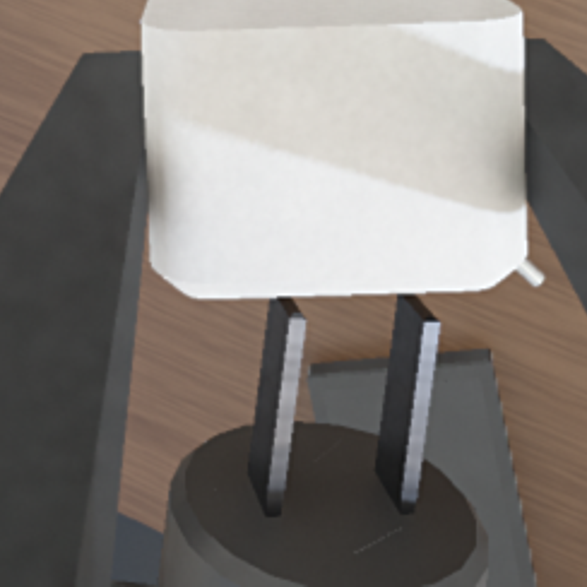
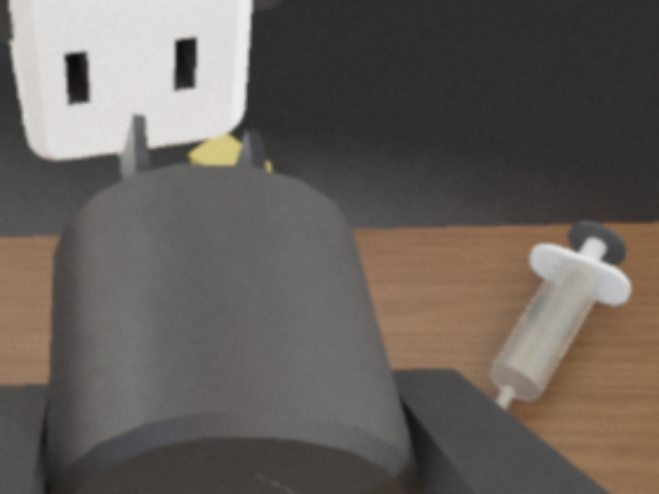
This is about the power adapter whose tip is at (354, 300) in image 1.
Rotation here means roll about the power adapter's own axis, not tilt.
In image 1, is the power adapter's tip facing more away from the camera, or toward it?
Toward

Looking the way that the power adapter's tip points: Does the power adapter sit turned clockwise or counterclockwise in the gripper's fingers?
Clockwise
